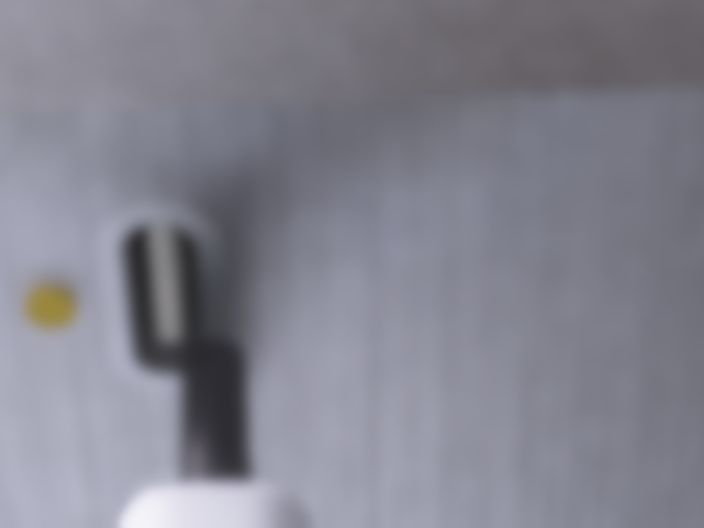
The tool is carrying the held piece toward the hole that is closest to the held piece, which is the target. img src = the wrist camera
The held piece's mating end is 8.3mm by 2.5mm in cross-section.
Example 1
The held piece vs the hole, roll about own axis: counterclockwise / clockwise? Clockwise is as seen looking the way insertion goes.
Clockwise

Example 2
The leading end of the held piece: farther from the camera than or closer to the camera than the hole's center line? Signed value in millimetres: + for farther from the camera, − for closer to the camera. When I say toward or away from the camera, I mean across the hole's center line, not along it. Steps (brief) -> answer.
Tip at x=214, y=404, hole at x=164, y=300
Gap along the axis ≈ 1.7 mm
Pushed straight in, it lands at x=214, y=367
Its miss has a component of 66.2 px farther from the camera
Scale that way ≈ 17.24 px/mm
Offset = 66.2 / 17.24 = 3.8 mm
So: 3.8

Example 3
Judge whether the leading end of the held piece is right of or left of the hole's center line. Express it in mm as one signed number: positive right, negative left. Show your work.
Tip at x=214, y=404, hole at x=164, y=300
Gap along the axis ≈ 1.7 mm
Pushed straight in, it lands at x=214, y=367
Its miss has a component of 51.9 px right
Scale that way ≈ 26.02 px/mm
Offset = 51.9 / 26.02 = 2.0 mm
So: 2.0

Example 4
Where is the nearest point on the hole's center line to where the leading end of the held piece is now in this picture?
x=162, y=337
